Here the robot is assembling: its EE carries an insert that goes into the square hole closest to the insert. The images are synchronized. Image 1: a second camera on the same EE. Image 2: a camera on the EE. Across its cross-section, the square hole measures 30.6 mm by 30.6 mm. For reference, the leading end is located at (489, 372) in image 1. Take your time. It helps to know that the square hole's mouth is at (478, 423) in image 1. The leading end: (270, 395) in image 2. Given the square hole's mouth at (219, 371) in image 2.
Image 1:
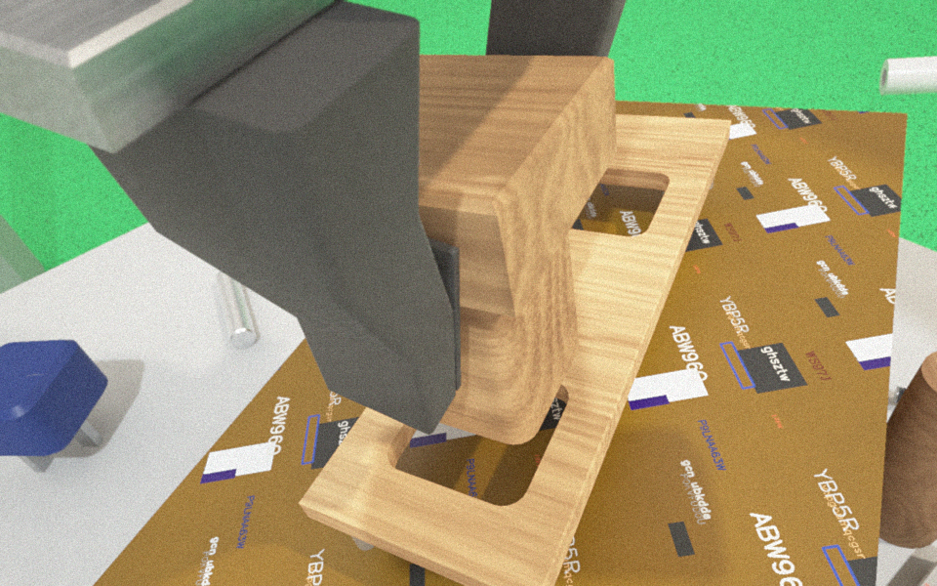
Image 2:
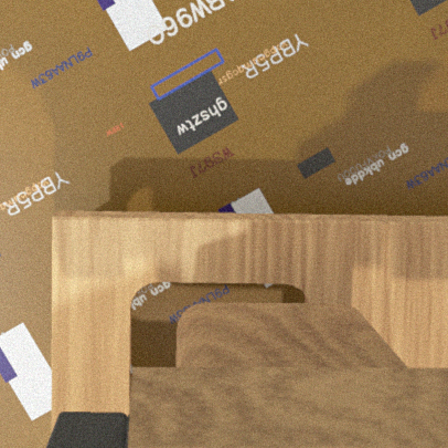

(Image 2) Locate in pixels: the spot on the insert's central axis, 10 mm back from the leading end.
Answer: (281, 425)

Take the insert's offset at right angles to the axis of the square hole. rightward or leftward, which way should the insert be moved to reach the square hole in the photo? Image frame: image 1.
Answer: leftward

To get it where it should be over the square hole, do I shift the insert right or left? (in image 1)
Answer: left

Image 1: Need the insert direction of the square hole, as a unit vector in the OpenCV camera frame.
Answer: [0.19, 0.73, 0.65]

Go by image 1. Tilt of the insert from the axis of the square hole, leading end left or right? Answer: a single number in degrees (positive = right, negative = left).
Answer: -0.8

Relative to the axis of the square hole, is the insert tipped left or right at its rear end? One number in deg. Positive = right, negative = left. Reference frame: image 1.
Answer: 0.8

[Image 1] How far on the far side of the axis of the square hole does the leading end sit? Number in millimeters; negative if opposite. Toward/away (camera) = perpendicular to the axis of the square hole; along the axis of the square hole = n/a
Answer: 5.7

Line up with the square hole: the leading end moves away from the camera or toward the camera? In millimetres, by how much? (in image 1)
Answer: toward, 5.7 mm

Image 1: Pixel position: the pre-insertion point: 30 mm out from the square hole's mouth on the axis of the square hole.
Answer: (448, 320)

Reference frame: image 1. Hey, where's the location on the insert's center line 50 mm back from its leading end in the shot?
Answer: (438, 154)

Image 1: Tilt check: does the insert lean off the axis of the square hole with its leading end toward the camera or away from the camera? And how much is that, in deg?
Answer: toward, 1.2°

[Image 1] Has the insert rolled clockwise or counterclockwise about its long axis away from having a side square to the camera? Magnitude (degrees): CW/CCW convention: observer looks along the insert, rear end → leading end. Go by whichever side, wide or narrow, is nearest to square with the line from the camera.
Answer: clockwise, 35.6°

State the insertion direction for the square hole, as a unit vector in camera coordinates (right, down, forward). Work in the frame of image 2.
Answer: [-0.01, -0.06, 1.00]

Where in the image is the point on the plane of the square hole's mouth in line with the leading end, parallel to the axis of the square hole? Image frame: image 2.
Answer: (263, 374)

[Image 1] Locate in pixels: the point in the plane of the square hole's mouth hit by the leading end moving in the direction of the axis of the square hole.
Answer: (496, 396)

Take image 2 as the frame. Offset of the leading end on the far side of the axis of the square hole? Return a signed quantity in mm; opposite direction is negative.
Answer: 2.3

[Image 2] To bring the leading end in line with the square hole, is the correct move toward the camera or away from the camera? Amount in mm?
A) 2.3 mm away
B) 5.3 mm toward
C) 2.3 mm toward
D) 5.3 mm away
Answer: C
